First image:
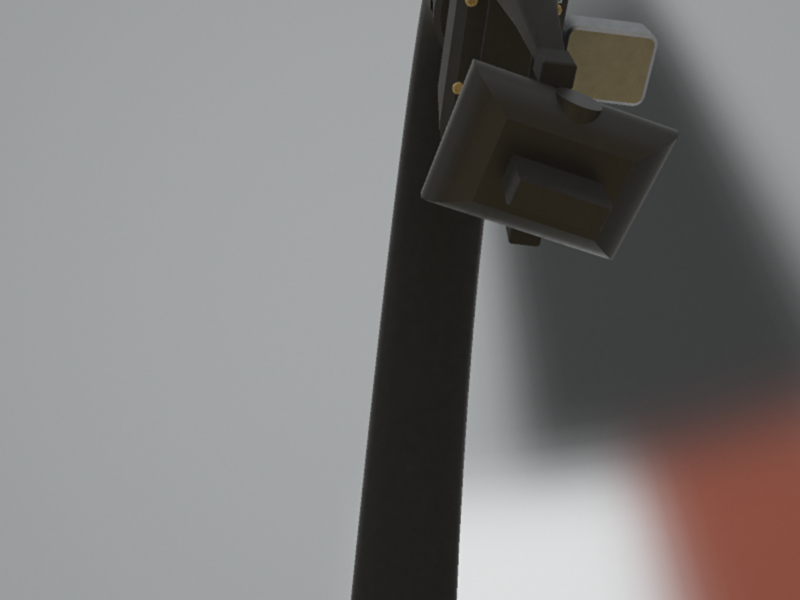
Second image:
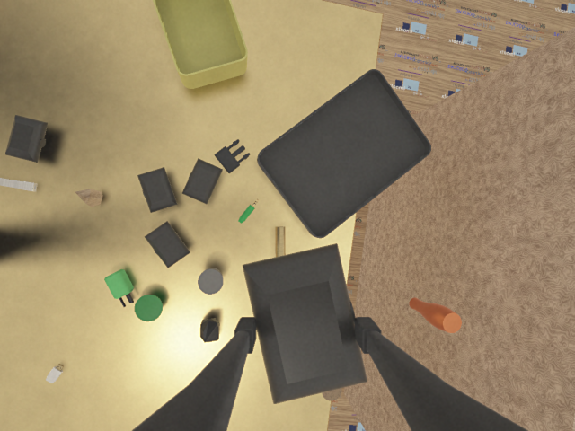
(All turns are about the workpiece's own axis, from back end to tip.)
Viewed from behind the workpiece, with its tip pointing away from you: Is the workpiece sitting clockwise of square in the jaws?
No

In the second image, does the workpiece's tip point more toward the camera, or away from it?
Away

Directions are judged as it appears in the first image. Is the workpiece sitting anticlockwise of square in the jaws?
No
